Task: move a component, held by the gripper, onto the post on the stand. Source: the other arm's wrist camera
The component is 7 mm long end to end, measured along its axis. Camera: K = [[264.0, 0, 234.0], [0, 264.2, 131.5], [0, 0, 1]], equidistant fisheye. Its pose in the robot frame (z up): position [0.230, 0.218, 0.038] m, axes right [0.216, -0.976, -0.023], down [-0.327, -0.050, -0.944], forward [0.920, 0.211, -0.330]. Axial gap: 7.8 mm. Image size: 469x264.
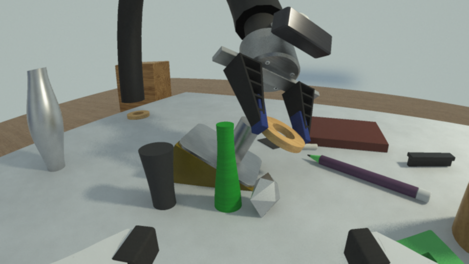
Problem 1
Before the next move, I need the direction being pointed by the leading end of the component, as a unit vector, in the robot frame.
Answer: [0.00, 0.49, -0.87]
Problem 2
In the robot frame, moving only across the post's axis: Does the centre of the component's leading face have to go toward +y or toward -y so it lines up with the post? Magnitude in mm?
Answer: 25 mm +y
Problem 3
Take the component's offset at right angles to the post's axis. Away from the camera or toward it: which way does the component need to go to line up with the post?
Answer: away
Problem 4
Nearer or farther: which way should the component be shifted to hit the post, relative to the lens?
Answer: Farther
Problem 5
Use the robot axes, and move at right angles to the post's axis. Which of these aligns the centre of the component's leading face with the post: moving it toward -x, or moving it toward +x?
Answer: +x
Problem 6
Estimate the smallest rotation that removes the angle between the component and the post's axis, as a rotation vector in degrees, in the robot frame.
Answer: [0, 0, 0]
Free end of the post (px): x=251, y=123
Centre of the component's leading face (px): x=279, y=137
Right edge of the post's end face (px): x=261, y=129
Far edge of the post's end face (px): x=253, y=120
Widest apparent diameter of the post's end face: 23 px
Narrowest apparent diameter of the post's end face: 8 px
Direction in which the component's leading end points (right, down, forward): [-0.46, 0.80, 0.39]
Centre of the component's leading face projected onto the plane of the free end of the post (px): x=275, y=143
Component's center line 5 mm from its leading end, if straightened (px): x=282, y=132
